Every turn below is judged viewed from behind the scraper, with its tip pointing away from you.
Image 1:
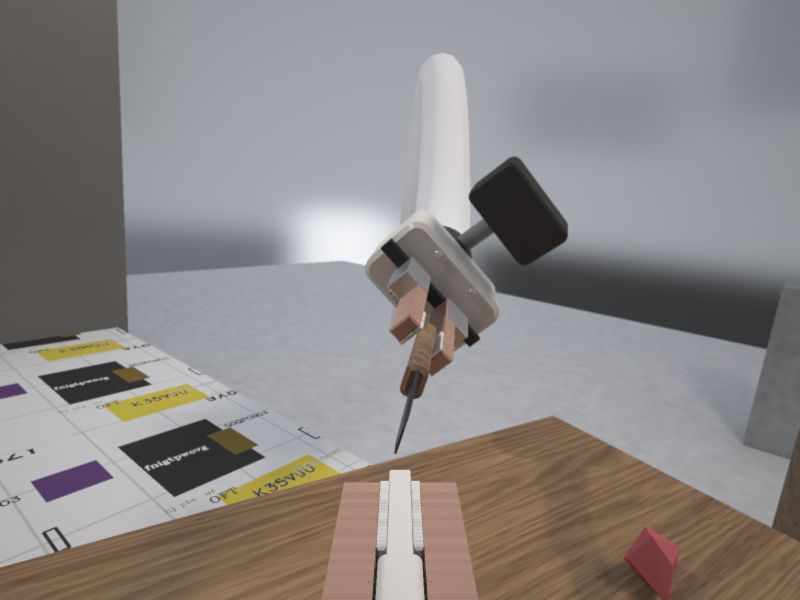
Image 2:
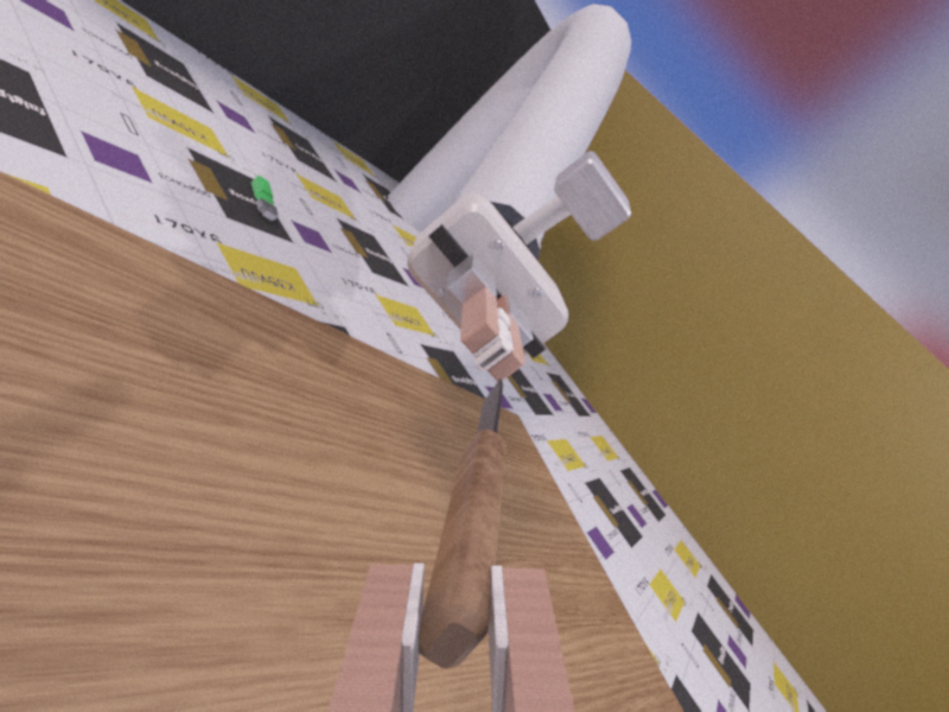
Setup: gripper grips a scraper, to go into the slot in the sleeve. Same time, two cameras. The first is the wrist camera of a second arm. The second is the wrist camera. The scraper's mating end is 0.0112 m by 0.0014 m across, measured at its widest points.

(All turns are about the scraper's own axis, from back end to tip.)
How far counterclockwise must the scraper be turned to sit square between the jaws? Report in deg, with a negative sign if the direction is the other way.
31.4
